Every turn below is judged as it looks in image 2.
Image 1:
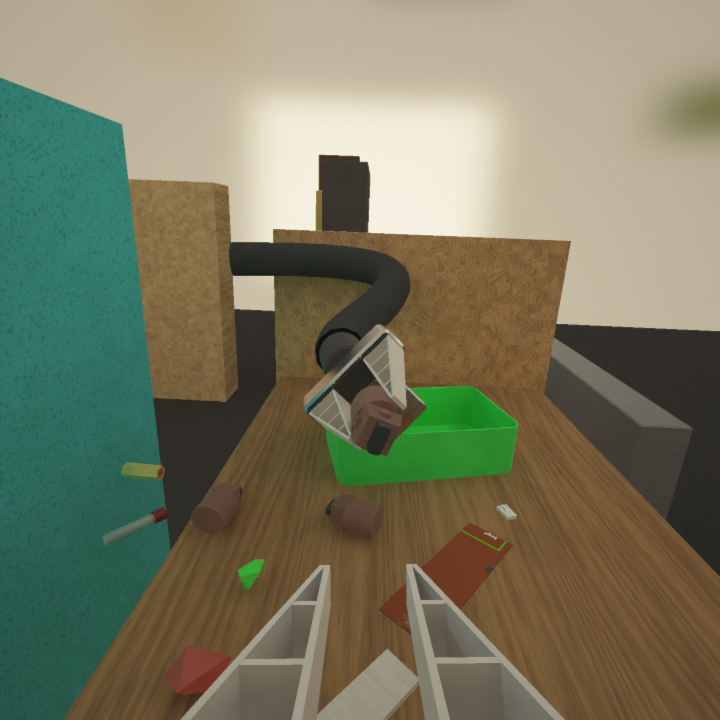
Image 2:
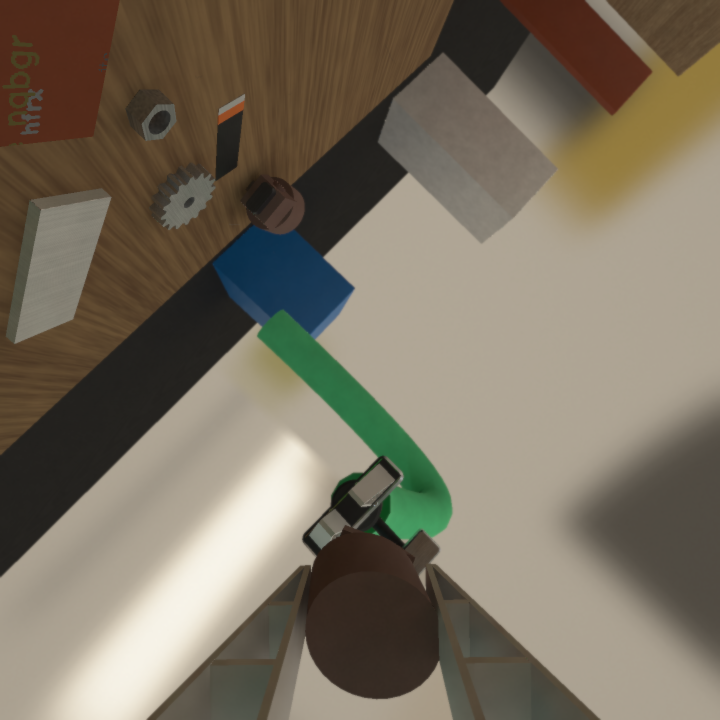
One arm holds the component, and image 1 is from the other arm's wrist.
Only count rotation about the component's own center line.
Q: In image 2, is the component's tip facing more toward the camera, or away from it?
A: Away
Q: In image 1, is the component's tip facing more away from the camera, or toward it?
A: Toward
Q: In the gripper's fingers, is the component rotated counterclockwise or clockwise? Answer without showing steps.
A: Clockwise
